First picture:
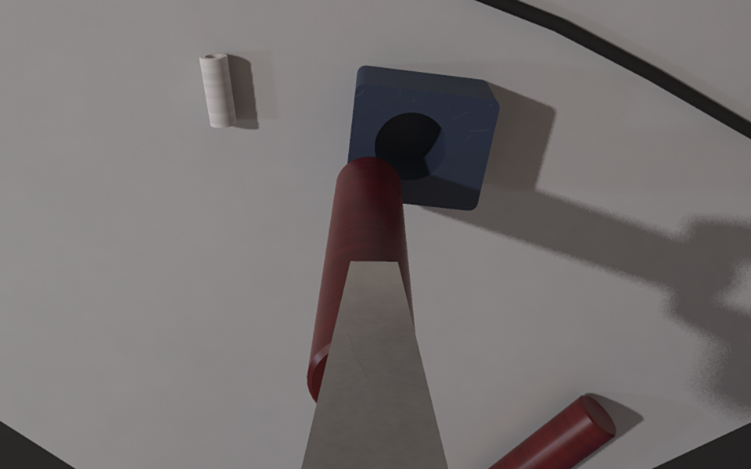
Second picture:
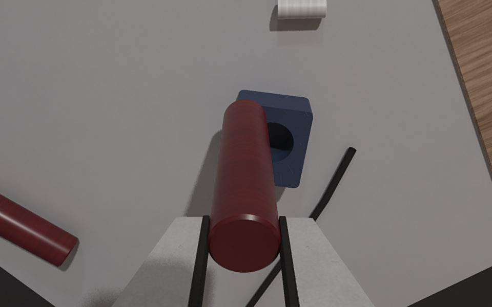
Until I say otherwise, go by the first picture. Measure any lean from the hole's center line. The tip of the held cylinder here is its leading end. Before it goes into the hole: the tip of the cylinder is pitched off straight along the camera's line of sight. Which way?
Away from the lens

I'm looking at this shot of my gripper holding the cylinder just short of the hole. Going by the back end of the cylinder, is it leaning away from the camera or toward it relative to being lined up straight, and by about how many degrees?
Toward the camera, 3°

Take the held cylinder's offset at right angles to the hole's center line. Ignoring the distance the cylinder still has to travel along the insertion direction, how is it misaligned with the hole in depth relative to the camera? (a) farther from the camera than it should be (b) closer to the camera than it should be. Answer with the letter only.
a

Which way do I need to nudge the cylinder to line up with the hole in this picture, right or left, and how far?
Right, 12.3 mm

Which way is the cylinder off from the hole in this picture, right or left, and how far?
Left, 12.3 mm
